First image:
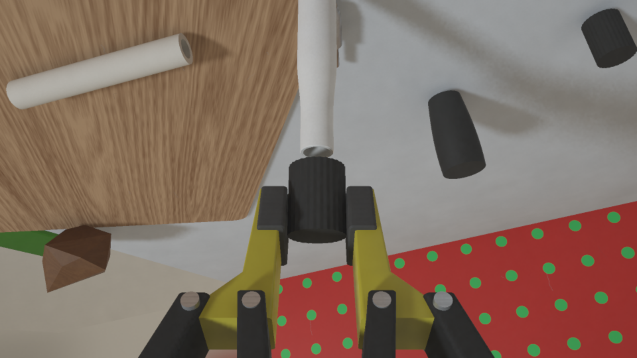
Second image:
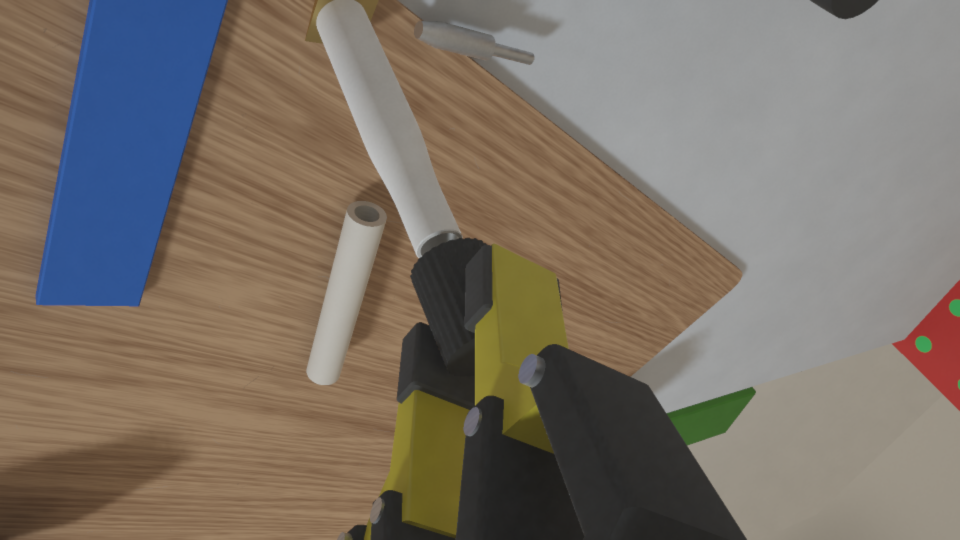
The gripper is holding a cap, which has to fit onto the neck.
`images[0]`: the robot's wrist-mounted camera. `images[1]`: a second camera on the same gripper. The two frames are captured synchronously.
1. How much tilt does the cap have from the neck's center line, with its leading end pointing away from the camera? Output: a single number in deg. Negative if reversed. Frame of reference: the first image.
0
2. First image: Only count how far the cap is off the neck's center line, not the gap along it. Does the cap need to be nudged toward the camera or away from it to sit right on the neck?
Toward it
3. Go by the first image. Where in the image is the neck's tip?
(316, 152)
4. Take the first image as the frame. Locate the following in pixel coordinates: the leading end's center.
(317, 167)
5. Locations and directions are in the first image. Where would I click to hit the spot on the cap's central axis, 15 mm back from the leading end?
(317, 211)
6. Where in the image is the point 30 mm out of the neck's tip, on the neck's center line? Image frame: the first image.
(316, 241)
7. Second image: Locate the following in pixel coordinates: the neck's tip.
(439, 246)
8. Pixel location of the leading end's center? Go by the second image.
(450, 264)
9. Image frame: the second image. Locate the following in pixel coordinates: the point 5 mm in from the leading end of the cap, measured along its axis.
(458, 282)
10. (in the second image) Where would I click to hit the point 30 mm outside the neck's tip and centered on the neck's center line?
(489, 359)
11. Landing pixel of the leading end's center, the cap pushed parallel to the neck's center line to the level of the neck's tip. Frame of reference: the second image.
(442, 246)
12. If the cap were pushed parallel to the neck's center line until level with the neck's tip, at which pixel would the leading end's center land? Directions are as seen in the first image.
(317, 153)
